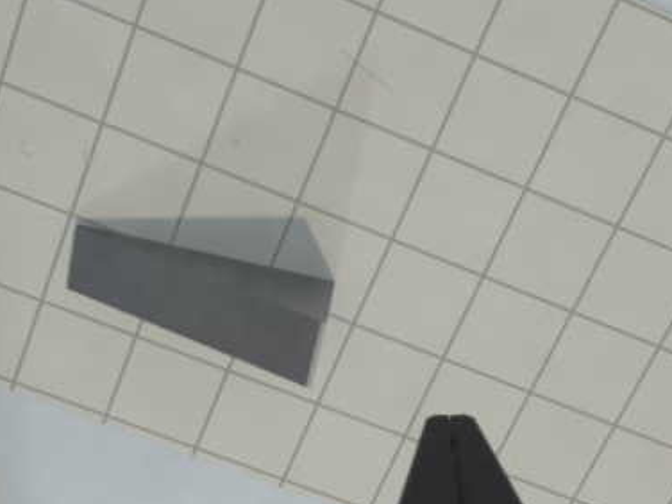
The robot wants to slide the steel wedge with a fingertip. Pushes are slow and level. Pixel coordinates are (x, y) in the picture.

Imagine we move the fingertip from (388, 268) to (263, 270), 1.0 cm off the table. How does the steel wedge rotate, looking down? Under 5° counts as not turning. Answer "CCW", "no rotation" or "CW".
no rotation
